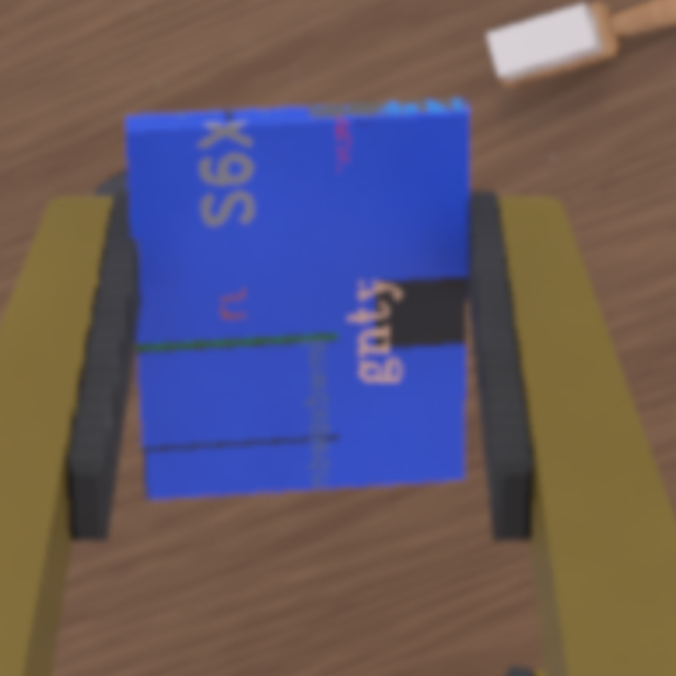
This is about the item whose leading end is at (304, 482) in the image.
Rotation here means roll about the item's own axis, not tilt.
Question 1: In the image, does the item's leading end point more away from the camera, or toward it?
away
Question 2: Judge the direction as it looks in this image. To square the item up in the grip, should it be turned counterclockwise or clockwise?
clockwise
